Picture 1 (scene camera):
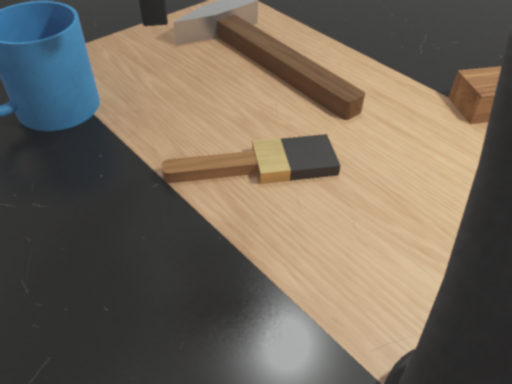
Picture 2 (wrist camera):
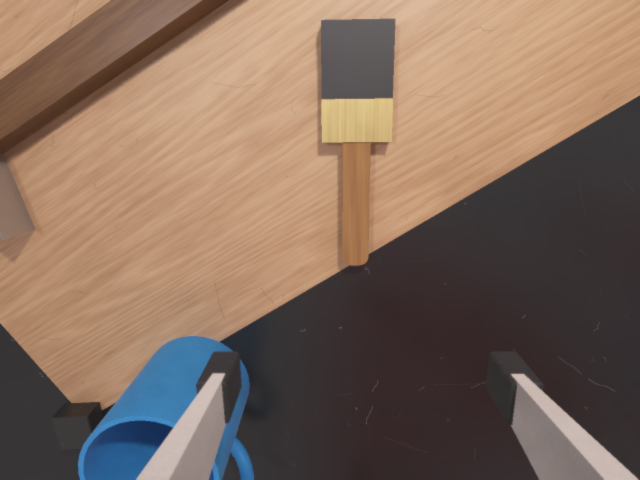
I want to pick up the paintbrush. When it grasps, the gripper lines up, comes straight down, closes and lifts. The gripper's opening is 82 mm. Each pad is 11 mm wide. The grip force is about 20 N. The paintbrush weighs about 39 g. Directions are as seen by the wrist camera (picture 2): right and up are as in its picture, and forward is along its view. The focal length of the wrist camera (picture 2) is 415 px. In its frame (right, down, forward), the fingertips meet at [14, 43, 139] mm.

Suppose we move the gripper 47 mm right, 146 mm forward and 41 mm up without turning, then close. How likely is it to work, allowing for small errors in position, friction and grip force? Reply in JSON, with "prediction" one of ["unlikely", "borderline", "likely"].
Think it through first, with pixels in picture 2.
Open fingertips: [349, 243] and [470, 243]
Their height above the table: 9 mm
Way in: a finger hits the paintbrush at [349, 253].
Answer: {"prediction": "unlikely"}

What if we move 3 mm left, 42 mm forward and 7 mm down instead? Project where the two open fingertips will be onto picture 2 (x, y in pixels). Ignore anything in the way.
[253, 355] and [442, 355]

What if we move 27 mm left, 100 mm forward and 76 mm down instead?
[227, 448] and [369, 449]

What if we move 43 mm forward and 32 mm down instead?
[259, 411] and [447, 412]
